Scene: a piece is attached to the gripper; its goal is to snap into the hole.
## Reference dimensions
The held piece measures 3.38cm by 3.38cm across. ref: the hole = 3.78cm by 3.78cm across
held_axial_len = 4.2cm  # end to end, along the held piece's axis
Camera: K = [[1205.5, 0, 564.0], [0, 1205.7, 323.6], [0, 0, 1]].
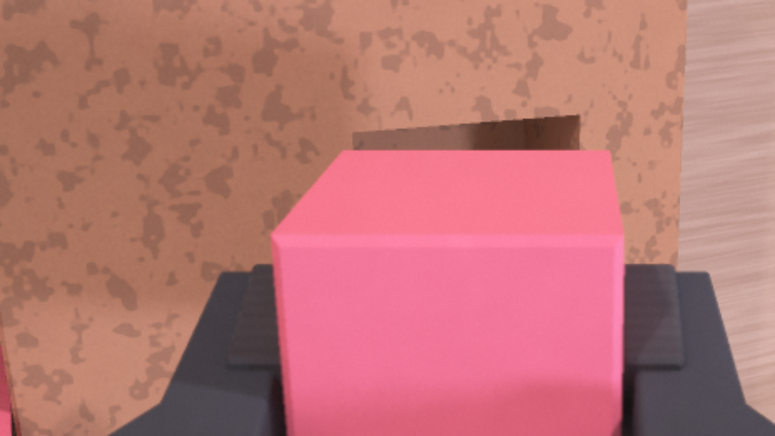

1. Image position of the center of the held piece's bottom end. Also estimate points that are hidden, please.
(479, 275)
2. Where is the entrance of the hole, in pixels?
(473, 238)
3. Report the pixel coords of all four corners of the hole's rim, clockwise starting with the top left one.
(352, 132), (580, 114), (578, 330), (365, 363)
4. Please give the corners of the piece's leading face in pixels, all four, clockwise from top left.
(352, 156), (601, 156), (599, 386), (366, 386)
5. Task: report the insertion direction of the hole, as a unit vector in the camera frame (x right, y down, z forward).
[-0.39, -0.33, 0.86]
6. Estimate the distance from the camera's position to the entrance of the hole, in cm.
19.7 cm
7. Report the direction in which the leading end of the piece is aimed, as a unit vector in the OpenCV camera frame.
[0.00, -0.34, 0.94]
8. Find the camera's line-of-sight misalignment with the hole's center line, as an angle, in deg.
25
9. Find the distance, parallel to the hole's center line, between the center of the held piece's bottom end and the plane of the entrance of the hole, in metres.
0.0353 m
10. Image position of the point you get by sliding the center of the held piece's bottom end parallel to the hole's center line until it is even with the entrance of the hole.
(405, 210)
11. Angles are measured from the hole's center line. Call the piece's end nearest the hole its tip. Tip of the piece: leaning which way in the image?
Right
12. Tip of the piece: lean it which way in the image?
Left
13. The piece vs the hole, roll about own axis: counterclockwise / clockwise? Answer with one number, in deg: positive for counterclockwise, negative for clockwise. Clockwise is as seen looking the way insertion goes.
0
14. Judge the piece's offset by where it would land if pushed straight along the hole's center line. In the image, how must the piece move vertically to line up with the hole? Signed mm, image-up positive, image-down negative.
-6.0 mm
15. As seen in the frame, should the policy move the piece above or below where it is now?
Below
